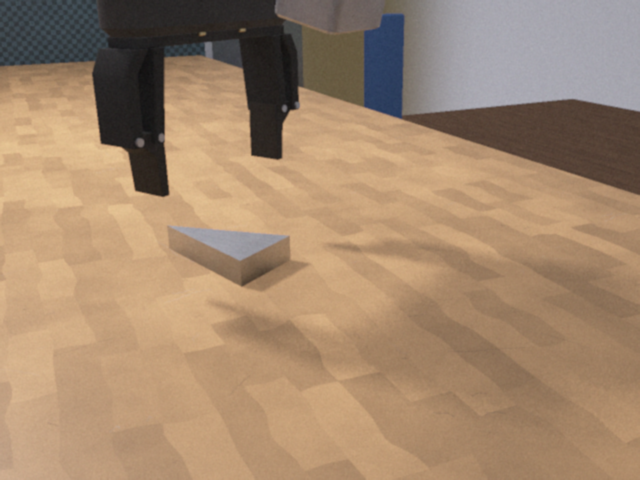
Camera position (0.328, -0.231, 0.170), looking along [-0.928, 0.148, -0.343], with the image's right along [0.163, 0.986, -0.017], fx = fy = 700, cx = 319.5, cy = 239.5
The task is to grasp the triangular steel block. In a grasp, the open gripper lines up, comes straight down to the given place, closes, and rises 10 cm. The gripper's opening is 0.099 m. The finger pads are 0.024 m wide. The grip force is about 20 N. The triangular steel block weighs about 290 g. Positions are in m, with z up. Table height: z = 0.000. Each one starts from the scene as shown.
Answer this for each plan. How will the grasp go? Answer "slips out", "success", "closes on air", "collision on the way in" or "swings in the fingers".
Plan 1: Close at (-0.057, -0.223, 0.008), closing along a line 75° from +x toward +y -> slips out
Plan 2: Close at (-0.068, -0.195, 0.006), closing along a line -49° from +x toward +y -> slips out
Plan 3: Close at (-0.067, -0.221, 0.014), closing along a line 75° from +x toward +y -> slips out
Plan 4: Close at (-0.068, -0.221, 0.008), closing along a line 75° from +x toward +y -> slips out
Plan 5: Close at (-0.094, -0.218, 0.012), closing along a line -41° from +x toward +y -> success
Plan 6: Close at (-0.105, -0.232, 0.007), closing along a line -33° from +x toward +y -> success
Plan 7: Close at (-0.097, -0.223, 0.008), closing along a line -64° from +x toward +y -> success
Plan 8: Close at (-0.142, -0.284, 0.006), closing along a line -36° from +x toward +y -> closes on air
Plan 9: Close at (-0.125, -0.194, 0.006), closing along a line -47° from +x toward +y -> collision on the way in
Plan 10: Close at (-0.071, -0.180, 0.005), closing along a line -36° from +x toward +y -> closes on air
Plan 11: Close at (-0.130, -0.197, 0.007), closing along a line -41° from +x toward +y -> collision on the way in
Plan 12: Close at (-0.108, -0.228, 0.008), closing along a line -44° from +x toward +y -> success
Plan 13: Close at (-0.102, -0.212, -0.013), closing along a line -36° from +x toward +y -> collision on the way in
